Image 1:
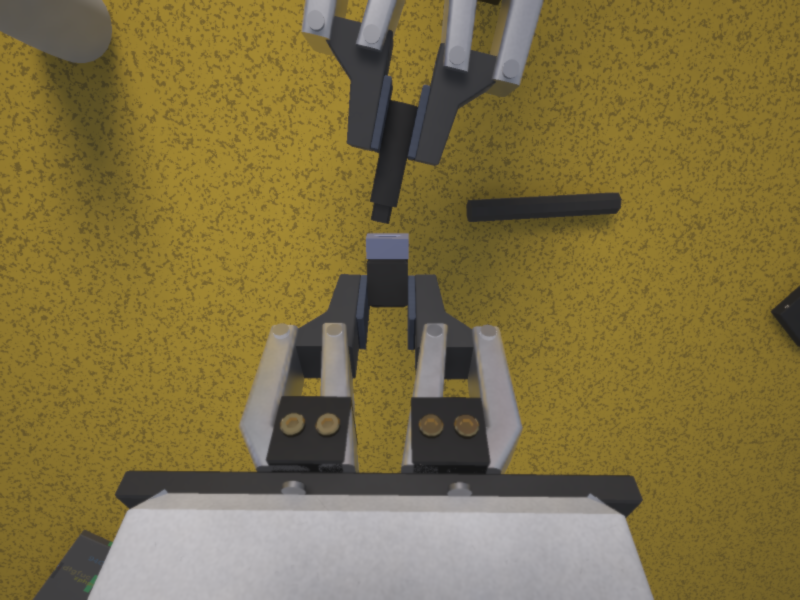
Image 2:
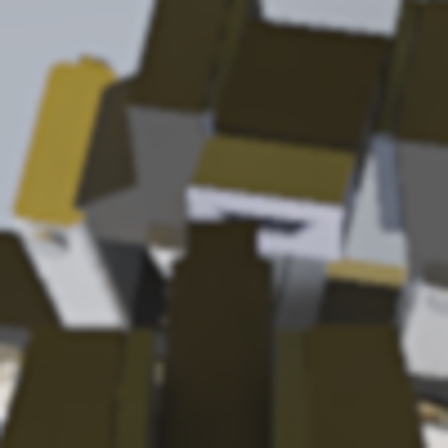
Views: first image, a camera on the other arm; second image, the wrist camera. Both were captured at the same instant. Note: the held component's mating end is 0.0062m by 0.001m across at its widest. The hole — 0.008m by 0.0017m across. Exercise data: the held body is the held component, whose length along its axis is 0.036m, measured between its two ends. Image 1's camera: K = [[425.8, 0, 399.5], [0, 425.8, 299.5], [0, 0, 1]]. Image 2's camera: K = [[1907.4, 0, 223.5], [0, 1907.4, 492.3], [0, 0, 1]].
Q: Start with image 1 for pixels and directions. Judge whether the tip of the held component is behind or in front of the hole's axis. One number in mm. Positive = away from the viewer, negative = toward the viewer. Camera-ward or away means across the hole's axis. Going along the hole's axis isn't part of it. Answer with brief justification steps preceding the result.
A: Image 1: leading end at [379, 222], hole at [387, 236]
Image 2: leading end at [224, 222], hole at [265, 224]
Let g be the gap along the axis, d the offset away from image 1's camera, and s the offset to the right in image 1
s ≈ -2.4 mm
In image 1 it looks 4.5 mm out along the axis: 0.96 g + 0.27 d = 4.5
In image 2 it looks 0.8 mm out along the axis: 0.73 g - 0.65 d - 0.2 s = 0.8
Solving: g = 3.7 mm, d = 3.6 mm
Answer: +3.6
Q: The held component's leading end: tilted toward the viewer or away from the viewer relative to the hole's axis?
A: toward
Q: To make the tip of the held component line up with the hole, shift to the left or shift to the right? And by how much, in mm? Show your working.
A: Leading end at [379, 222], hole at [387, 236]
Gap along the axis ≈ 3.7 mm
Pushed straight in, it lands at [379, 233]
Its miss has a component of 7.5 px to the left
Scale that way ≈ 3.08 px/mm
Offset = 7.5 / 3.08 = 2.4 mm
Answer: right, 2.4 mm
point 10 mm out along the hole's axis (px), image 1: [387, 204]
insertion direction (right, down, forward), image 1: [0.00, 0.91, 0.41]
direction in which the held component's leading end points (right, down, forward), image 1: [-0.21, 0.94, 0.27]
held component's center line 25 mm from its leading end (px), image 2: [215, 426]
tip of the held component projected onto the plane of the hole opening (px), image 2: [234, 191]
